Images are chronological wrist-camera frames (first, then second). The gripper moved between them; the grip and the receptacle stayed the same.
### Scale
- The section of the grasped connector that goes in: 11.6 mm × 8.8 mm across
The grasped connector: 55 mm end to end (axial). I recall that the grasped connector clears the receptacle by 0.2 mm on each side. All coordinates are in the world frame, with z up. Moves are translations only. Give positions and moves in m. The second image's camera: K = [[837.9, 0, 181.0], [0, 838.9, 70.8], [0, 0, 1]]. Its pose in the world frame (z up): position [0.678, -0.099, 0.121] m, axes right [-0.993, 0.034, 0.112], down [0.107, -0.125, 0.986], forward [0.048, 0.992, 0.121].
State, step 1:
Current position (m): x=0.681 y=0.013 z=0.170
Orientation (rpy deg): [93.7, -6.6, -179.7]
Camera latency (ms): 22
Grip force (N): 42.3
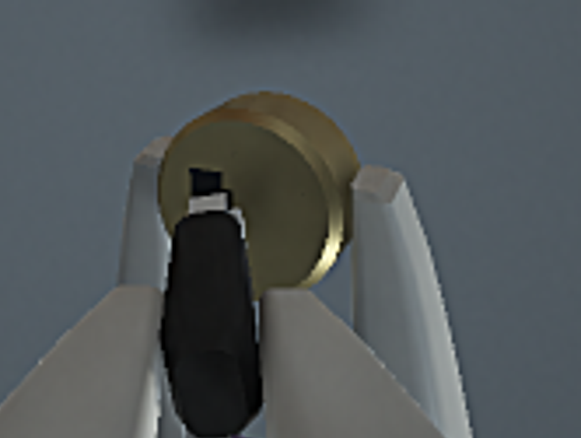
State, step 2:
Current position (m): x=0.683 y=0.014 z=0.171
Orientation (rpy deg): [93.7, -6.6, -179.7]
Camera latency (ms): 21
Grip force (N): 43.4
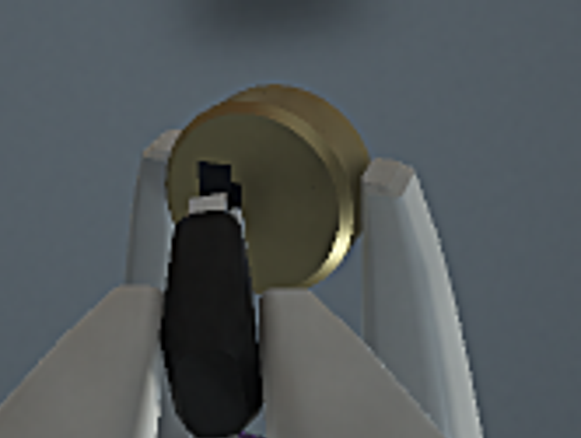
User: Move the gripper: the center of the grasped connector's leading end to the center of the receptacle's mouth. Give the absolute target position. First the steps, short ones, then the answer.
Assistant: Now at x=0.683 y=0.014 z=0.171
Move by x=-0.001 y=0.009 z=-0.004
x: 0.683 - 0.001 = 0.682
y: 0.014 + 0.009 = 0.023
z: 0.171 - 0.004 = 0.167
So: x=0.682 y=0.023 z=0.167

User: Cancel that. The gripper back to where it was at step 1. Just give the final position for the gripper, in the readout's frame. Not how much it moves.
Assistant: x=0.681 y=0.013 z=0.170

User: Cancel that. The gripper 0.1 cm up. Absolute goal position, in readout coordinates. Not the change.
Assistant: x=0.683 y=0.014 z=0.172
